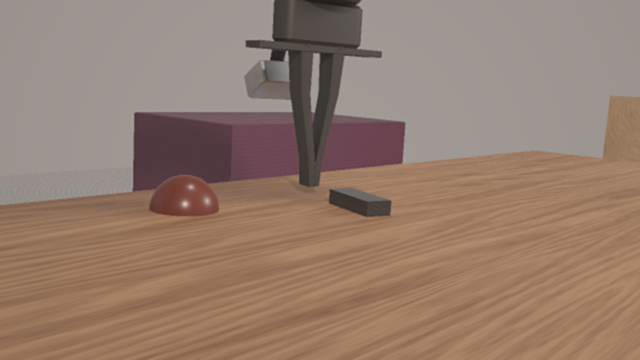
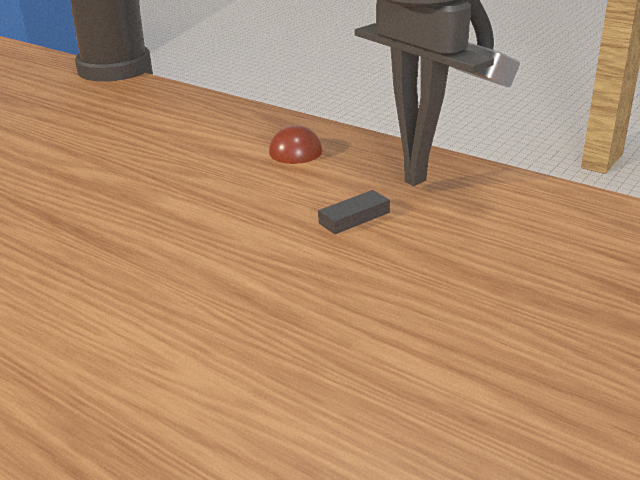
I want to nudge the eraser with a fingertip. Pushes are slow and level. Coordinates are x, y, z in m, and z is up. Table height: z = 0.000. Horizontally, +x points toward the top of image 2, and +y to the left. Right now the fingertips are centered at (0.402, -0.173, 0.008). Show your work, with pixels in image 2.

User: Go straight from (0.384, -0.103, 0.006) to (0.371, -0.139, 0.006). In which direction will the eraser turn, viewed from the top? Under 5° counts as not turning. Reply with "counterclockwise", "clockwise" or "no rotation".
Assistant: Center of mass: (354, 211)
Path: (334, 195) to (378, 201)
Looking along the push, its line passes 0.021 m left of the center of mass.
Pushing on the left turns it clockwise.
Answer: clockwise
